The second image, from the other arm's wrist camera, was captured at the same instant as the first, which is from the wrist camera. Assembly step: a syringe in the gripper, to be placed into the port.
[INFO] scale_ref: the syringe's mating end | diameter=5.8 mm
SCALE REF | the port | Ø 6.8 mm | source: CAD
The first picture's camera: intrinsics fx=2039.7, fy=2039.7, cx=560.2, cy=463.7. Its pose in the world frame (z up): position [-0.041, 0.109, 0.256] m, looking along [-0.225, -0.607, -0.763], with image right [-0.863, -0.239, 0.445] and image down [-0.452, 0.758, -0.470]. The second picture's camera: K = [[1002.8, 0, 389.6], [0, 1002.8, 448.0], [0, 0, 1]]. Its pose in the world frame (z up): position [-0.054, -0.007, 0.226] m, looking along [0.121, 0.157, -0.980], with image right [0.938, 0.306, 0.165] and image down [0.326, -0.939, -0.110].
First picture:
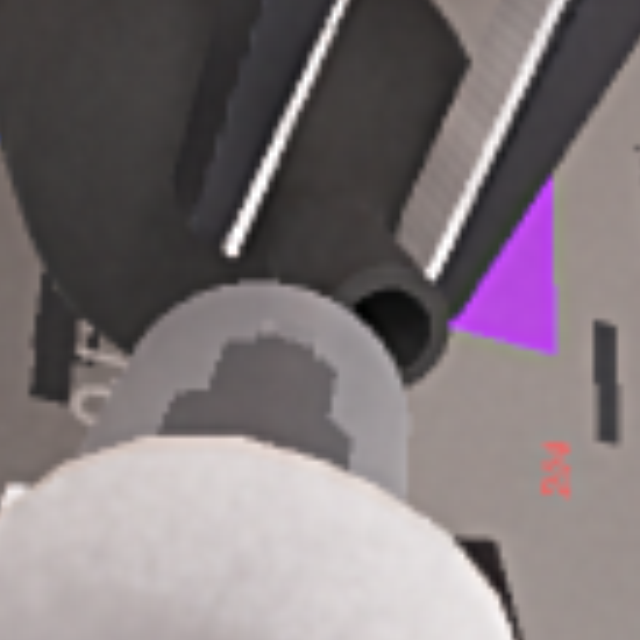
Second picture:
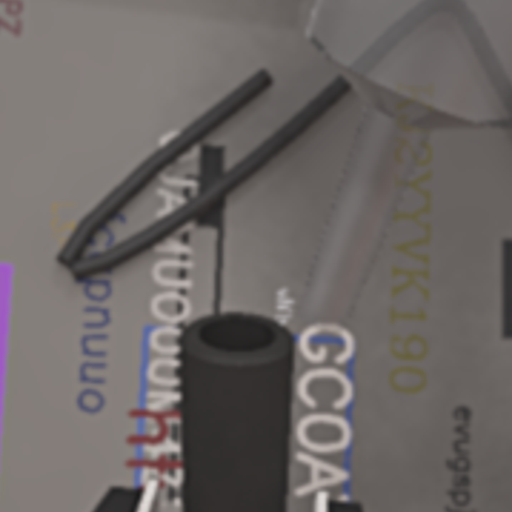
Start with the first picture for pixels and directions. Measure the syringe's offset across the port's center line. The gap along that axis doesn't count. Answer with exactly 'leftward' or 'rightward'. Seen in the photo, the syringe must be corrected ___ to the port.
rightward

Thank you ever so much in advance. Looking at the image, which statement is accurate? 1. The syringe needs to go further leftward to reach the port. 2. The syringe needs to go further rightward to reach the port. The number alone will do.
2

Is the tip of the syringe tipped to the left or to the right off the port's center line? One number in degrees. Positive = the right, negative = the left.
15

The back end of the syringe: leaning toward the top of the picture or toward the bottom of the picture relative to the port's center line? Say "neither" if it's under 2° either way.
up

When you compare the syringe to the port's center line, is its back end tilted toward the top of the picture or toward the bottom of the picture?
up
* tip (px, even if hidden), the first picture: (288, 337)
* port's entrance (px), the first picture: (387, 331)
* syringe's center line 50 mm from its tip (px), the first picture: (216, 586)
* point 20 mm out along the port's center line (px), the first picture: (461, 430)
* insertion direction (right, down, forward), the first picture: [-0.32, -0.38, 0.87]
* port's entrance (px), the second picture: (237, 334)
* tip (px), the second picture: (321, 319)
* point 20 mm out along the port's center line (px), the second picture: (240, 99)
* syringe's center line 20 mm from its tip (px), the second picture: (404, 104)
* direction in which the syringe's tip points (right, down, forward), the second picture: [-0.37, 0.81, 0.46]
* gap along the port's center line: 0.8 mm
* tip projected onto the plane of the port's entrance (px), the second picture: (320, 327)
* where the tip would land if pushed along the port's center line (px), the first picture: (285, 333)

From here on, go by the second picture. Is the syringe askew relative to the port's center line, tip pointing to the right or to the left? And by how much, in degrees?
left, 16°

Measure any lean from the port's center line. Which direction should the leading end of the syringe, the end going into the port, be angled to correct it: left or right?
right
